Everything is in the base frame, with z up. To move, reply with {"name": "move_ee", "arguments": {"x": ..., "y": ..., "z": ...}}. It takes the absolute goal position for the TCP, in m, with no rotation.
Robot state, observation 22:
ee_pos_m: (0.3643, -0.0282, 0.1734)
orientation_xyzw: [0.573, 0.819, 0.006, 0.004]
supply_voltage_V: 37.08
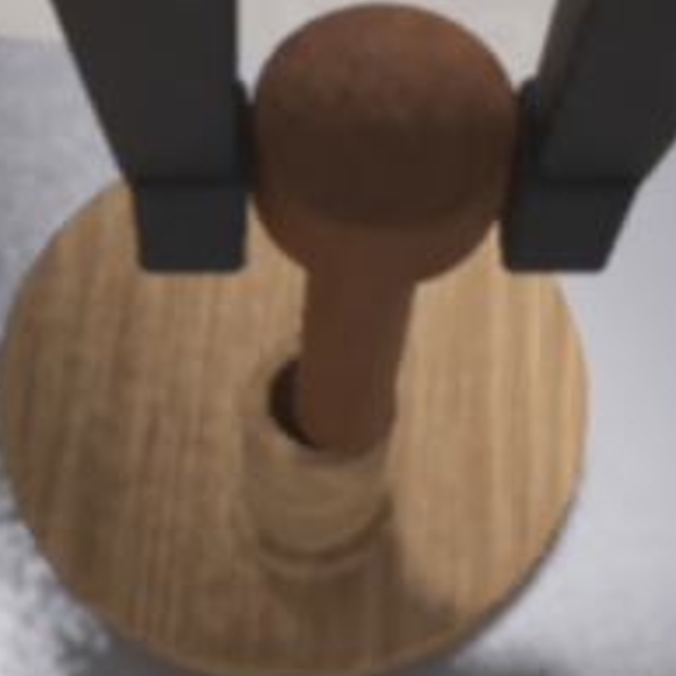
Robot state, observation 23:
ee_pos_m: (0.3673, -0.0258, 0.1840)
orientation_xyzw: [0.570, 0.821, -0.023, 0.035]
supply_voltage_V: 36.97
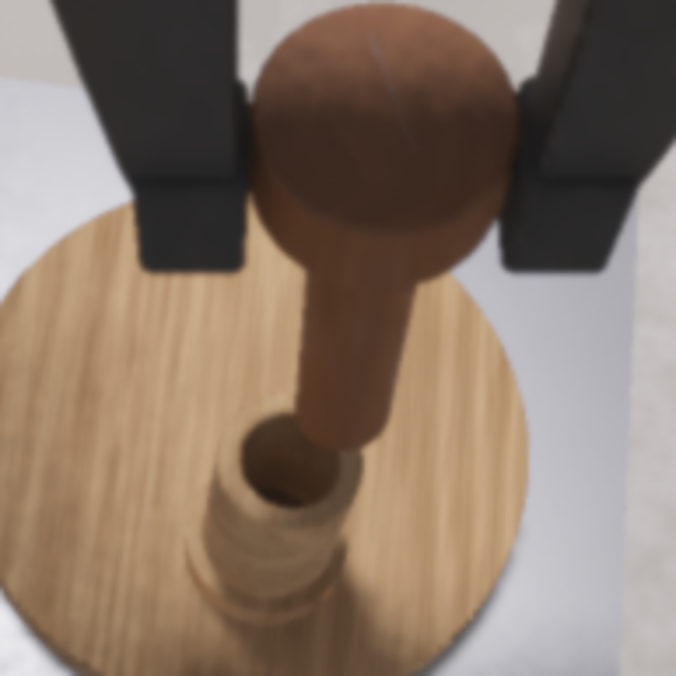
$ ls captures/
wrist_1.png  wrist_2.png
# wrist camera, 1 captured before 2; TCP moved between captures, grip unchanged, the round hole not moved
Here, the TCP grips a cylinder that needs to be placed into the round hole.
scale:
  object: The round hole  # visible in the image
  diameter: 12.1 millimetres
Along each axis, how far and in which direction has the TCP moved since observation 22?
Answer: (0.0030, 0.0024, 0.0106)

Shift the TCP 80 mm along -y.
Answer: {"name": "move_ee", "arguments": {"x": 0.3673, "y": -0.1058, "z": 0.1840}}
